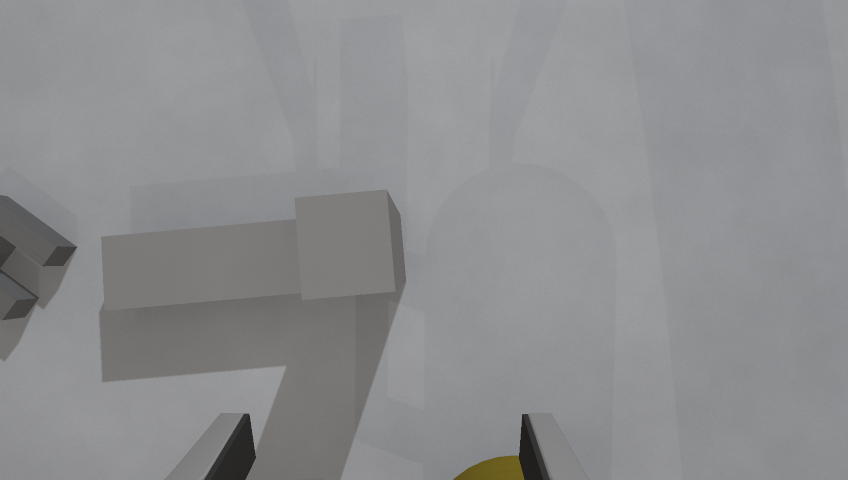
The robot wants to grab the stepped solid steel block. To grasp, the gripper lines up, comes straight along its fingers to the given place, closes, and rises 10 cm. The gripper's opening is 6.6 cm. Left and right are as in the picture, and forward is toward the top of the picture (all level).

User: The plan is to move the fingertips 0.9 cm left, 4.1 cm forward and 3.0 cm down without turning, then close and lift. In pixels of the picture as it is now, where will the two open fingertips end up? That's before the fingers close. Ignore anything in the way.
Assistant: [266, 268] and [470, 268]

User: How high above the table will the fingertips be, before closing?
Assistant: 3.0 cm

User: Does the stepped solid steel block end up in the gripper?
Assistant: Yes.
